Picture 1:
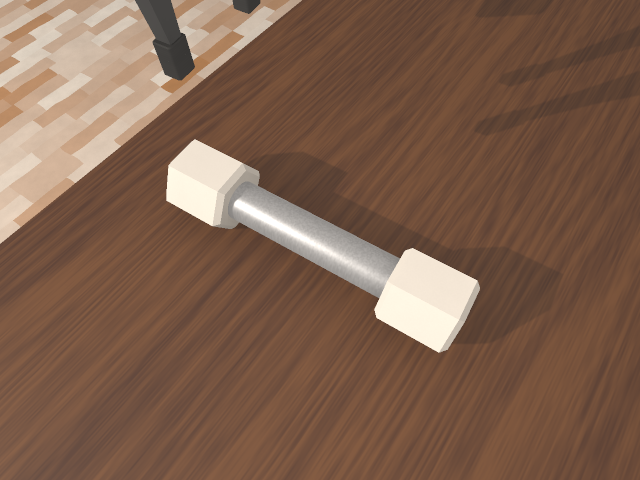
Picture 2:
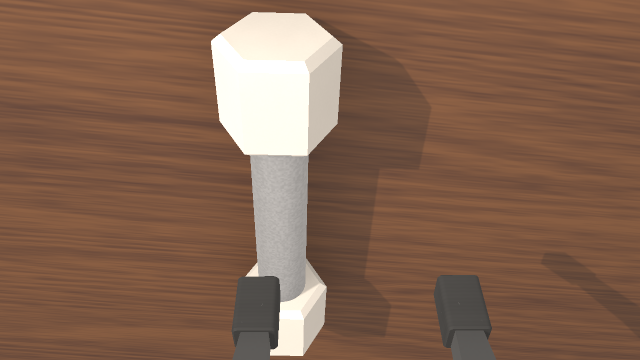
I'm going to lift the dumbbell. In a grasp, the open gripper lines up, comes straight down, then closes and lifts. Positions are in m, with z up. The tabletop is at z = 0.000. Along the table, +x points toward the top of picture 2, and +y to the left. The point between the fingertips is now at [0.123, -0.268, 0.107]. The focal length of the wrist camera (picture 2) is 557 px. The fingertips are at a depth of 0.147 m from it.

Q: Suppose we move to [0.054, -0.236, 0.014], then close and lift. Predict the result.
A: It's held firmly, and lifts cleanly.

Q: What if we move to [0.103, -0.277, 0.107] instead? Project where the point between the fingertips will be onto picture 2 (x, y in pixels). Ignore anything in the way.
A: [385, 328]

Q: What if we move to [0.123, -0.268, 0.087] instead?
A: [353, 227]

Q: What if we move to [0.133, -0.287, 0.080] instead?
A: [422, 187]

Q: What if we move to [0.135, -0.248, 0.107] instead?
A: [281, 257]

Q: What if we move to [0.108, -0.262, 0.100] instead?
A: [334, 298]

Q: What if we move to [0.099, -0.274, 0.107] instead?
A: [375, 335]

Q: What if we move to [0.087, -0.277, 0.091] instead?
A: [377, 311]

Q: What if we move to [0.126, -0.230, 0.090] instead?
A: [220, 229]
